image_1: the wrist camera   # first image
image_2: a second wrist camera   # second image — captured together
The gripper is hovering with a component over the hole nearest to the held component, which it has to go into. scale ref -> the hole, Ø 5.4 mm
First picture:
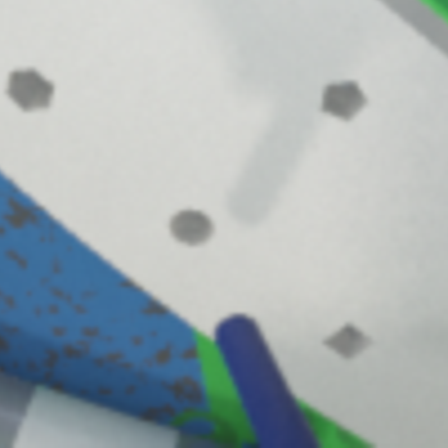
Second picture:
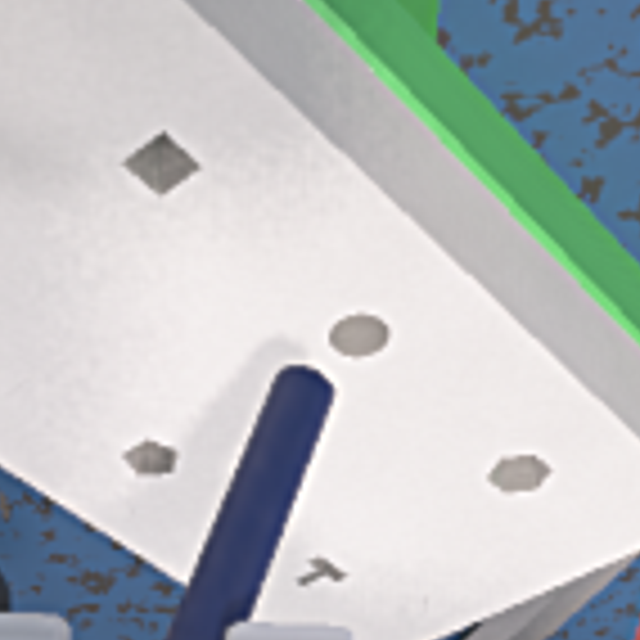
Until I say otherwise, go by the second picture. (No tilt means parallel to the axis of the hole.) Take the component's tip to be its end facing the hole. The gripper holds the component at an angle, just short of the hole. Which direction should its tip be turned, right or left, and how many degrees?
Left, 17 degrees
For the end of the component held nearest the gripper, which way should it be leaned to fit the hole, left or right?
right
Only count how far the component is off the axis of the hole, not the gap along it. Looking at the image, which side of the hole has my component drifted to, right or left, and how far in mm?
Left, 5 mm
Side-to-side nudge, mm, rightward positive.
5 mm
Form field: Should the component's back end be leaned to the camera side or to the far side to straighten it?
The back end should be leaned 3° to the far side.
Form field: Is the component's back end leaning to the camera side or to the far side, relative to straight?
The back end leans 3° to the camera side.
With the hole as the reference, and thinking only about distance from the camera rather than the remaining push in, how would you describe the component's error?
Closer to the camera than the target
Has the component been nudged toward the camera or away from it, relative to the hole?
Toward it
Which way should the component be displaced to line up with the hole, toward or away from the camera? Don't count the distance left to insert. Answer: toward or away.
away
